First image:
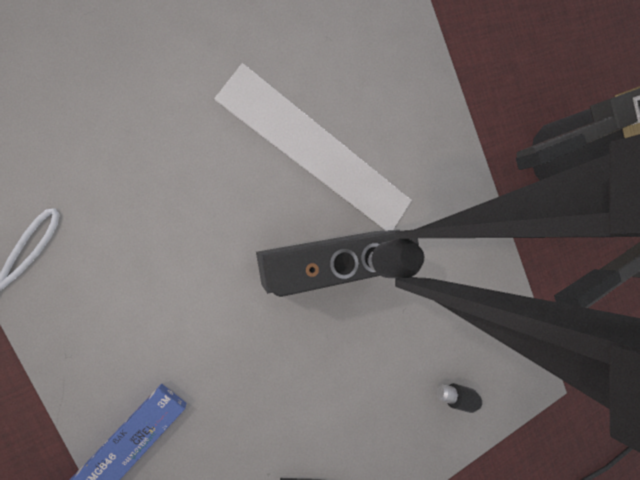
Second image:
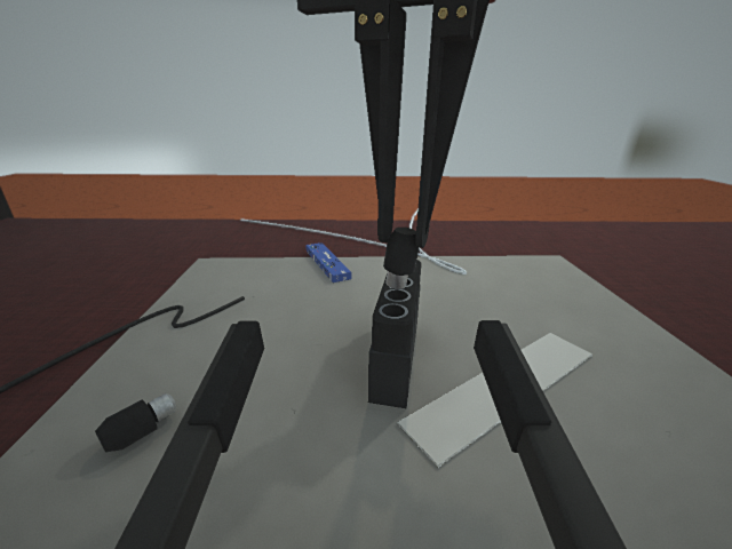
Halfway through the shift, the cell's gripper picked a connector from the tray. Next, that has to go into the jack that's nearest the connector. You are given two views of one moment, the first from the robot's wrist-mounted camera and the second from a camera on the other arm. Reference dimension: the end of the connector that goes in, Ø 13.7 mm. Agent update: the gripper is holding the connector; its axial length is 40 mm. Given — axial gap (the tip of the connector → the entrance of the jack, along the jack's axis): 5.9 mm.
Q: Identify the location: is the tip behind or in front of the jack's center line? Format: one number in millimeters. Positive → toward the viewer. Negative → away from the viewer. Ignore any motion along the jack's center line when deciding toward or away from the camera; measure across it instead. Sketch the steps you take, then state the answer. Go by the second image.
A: The second image: tip at [395, 286], jack at [397, 295]
The first image: tip at [377, 261], jack at [374, 257]
Let g be the gap along the axis, d the offset away from the second image's camera, and s the offset to the right in the second image
s ≈ -1.6 mm
In the second image it looks 5.8 mm out along the axis: 0.88 g + 0.48 d = 5.8
In the first image it looks 1.8 mm out along the axis: 0.42 g - 0.84 d - 0.34 s = 1.8
Solving: g = 5.8 mm, d = 1.4 mm
=> -1.4

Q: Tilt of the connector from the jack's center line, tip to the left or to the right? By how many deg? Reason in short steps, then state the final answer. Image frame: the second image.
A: Tip at [395, 286]
30 mm back along its center line: [403, 245]
If it were straight, that would be at [397, 243]
The difference has a component of 5.6 px to the right
At about 1.6 px/mm, that's 5.6 / 1.6 = 3.5 mm
Its tail end leans asin(3.5 / 30) = 7° that way, so its tip points to the left
=> left, 7 degrees
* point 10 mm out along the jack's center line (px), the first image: [382, 258]
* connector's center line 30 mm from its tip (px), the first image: [402, 258]
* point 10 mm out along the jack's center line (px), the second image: [398, 281]
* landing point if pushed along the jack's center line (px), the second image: [395, 294]
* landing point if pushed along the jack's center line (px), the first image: [373, 260]
